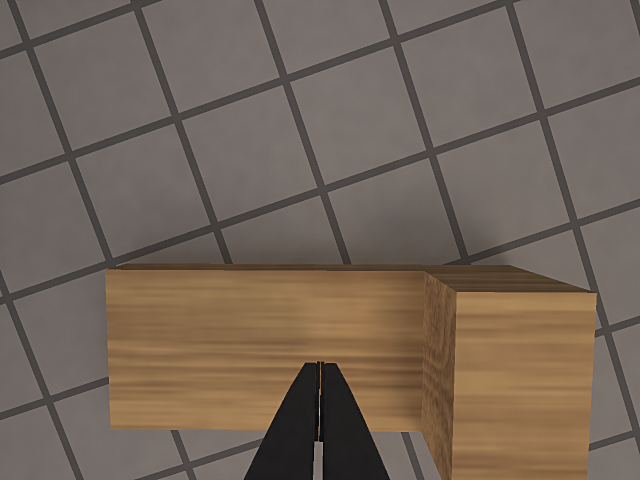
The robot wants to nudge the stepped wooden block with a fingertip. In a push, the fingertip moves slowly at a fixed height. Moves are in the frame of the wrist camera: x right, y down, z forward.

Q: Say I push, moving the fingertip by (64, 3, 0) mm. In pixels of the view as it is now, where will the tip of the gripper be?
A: (531, 384)

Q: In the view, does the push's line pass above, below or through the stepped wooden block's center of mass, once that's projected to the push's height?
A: Through it

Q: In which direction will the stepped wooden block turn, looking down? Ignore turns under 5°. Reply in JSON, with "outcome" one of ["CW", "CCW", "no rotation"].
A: {"outcome": "no rotation"}

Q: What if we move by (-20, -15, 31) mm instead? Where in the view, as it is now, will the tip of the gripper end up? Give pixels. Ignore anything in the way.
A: (268, 309)

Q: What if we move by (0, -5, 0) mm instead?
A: (320, 358)

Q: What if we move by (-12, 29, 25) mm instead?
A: (287, 433)

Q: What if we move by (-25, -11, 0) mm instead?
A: (238, 339)

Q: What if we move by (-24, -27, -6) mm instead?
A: (238, 286)

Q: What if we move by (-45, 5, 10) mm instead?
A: (183, 379)

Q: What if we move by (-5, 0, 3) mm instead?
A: (304, 370)
